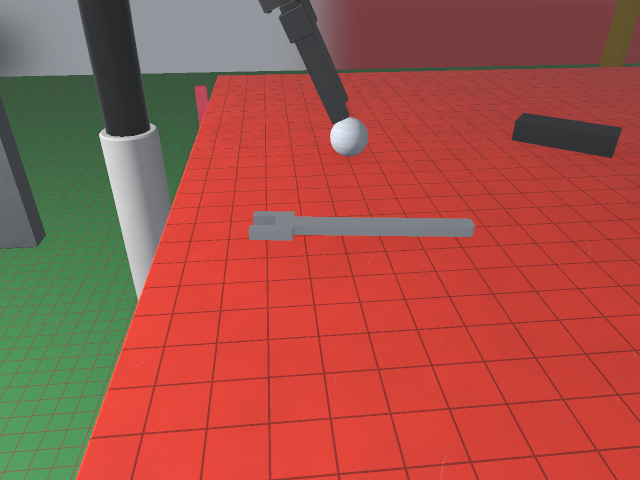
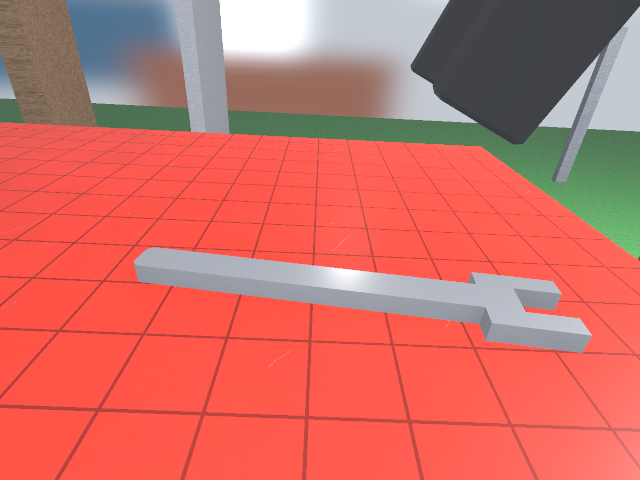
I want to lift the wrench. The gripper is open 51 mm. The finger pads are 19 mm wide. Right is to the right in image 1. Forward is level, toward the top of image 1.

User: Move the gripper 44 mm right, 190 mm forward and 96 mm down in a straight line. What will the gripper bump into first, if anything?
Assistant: The ball
